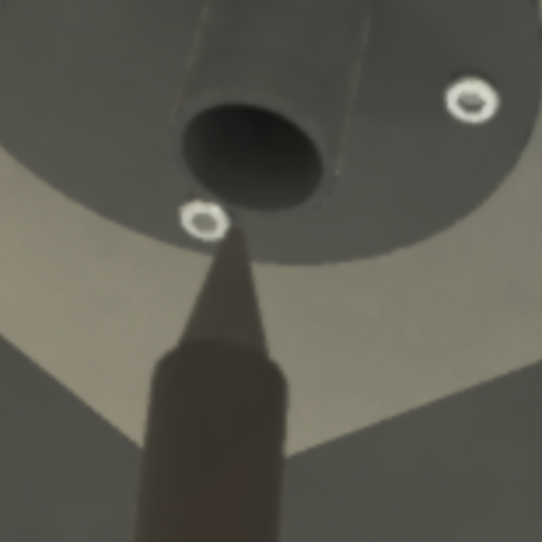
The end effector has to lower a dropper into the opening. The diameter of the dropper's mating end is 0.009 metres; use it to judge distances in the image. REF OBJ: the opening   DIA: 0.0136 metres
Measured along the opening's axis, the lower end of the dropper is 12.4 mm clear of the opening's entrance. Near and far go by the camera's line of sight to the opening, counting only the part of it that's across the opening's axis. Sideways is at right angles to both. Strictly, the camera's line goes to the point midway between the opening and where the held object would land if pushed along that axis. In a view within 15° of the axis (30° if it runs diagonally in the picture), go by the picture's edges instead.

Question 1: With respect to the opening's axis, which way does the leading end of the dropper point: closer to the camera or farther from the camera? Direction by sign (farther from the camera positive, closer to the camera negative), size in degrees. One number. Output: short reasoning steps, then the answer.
If it were straight, the dropper would be seen about 45° from end-on
It's seen about 42° from end-on
Its back end leans 45 - 42 = 3° closer to the camera, so its leading end points farther from the camera
=> 3
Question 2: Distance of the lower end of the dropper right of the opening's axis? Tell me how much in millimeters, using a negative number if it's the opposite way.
0.1
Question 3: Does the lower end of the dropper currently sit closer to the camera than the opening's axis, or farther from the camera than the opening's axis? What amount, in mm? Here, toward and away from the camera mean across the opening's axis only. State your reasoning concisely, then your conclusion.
Leading end at (234, 234), opening at (252, 158)
Gap along the axis ≈ 12.4 mm
Pushed straight in, it lands at (256, 145)
Its miss has a component of 13.7 px closer to the camera
Scale that way ≈ 7.55 px/mm
Offset = 13.7 / 7.55 = 1.8 mm
=> 1.8 mm closer
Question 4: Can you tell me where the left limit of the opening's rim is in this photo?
(181, 136)
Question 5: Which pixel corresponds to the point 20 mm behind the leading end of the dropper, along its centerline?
(220, 389)
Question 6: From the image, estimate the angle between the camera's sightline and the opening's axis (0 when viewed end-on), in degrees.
43
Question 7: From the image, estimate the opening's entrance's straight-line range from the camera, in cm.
18.8 cm
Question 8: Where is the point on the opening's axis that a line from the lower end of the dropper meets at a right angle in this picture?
(229, 247)
